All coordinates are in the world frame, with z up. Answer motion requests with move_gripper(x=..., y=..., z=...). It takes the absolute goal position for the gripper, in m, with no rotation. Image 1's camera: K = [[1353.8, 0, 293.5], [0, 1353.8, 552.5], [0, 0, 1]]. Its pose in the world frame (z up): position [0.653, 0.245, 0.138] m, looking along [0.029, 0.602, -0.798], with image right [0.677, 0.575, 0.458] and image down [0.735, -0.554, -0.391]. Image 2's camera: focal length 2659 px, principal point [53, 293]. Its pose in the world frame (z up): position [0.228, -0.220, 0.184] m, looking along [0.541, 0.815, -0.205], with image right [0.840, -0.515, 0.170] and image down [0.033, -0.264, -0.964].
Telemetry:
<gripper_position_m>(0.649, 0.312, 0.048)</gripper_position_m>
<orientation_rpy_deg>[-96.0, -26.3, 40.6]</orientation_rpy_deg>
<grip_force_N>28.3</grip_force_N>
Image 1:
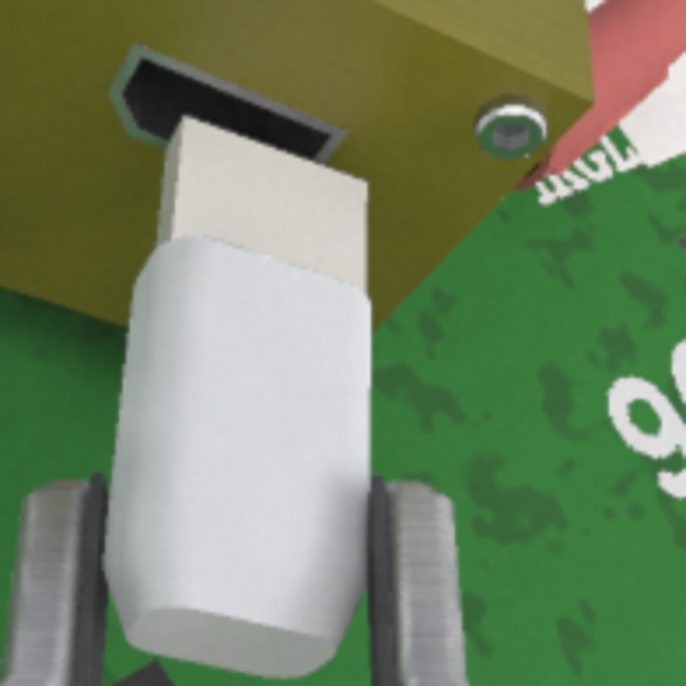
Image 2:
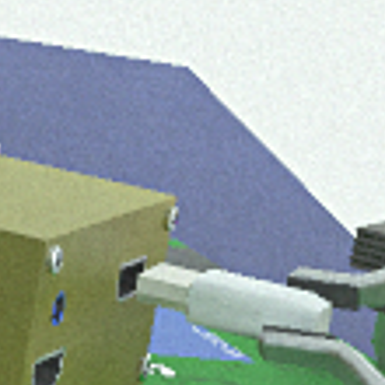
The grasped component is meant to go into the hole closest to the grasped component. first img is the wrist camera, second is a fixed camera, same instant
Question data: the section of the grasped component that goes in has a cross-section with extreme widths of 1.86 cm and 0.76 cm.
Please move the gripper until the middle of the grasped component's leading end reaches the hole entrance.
move_gripper(x=0.643, y=0.311, z=0.049)
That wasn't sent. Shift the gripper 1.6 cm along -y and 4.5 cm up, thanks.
move_gripper(x=0.649, y=0.296, z=0.093)
